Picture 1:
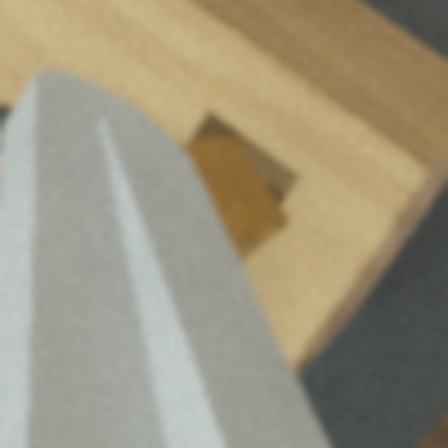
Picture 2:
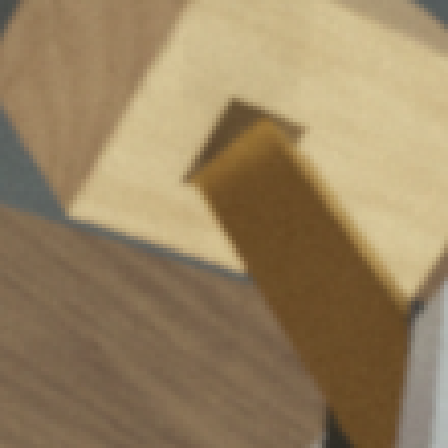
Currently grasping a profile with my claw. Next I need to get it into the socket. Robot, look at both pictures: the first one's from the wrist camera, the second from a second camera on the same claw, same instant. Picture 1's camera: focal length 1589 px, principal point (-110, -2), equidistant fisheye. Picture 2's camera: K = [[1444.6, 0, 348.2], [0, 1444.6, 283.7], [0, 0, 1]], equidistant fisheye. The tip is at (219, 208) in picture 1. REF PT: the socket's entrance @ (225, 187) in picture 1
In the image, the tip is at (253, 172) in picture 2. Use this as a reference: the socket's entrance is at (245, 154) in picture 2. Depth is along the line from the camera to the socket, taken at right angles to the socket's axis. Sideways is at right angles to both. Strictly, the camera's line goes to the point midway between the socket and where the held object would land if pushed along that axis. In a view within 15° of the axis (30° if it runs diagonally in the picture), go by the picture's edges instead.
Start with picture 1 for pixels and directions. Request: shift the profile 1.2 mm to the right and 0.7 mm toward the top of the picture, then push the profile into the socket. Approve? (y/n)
No. That move goes the wrong way. Swing the profile's back end 8 degrees toward the bottom of the picture, pivoting on its tip. Turn it 18 degrees anticlockwise, as seen from its back end. Shift the profile 1.2 mm to the left and 0.7 mm toward the top of the picture. Then guide it straight in.
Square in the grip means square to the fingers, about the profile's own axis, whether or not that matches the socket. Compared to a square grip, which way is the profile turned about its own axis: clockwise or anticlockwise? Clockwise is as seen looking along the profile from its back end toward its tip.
Clockwise
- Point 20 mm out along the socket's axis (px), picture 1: (139, 244)
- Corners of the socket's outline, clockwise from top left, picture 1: (208, 108), (300, 175), (241, 264), (153, 197)
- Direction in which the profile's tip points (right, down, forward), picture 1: [0.53, 0.01, 0.85]
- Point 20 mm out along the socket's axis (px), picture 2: (331, 254)
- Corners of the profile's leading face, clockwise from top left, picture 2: (189, 180), (265, 115), (315, 164), (242, 226)
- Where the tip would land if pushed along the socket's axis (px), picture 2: (235, 150)
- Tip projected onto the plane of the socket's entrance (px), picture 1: (237, 196)
